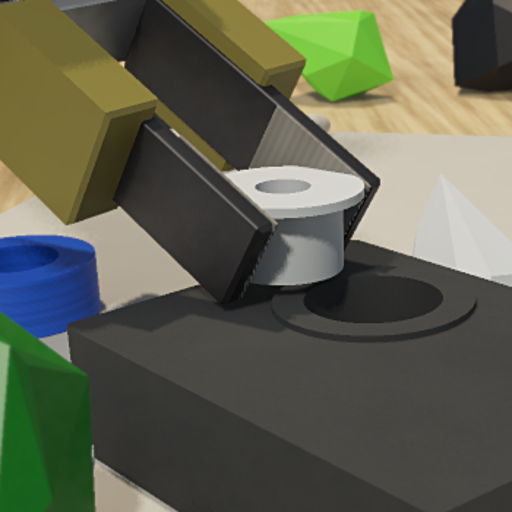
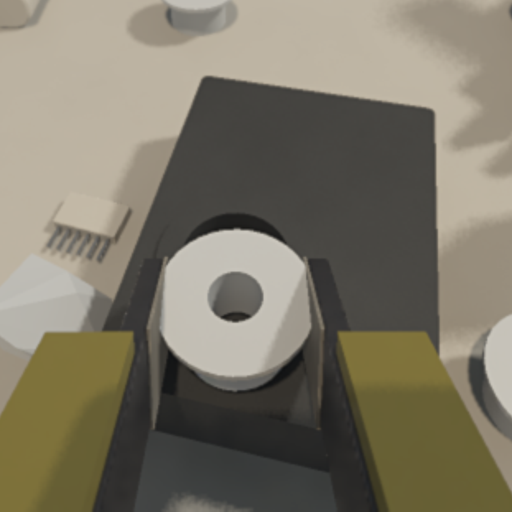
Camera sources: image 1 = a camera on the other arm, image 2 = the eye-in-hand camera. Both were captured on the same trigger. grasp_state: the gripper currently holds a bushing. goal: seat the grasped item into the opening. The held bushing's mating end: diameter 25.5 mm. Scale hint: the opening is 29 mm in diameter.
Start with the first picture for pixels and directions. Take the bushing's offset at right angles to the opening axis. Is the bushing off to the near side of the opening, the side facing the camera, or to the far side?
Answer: far

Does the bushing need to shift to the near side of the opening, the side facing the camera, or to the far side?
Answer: near

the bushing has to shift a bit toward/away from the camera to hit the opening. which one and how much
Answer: toward, 14 mm

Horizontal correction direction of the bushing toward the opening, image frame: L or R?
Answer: R

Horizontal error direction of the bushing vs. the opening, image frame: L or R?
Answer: L
